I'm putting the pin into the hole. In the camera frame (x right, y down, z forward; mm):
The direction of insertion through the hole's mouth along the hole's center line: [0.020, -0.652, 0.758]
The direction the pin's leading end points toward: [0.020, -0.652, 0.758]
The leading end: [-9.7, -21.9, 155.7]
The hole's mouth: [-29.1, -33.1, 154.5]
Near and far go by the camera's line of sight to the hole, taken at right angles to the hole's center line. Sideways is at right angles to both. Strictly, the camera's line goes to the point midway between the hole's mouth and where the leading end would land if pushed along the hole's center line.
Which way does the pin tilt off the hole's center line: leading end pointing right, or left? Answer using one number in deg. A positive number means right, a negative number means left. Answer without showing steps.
0

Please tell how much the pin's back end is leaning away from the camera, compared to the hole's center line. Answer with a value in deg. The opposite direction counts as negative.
0

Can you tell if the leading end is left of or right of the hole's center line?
right

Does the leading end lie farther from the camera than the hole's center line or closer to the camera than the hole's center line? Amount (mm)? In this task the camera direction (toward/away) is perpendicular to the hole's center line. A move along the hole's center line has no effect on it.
farther, 4 mm
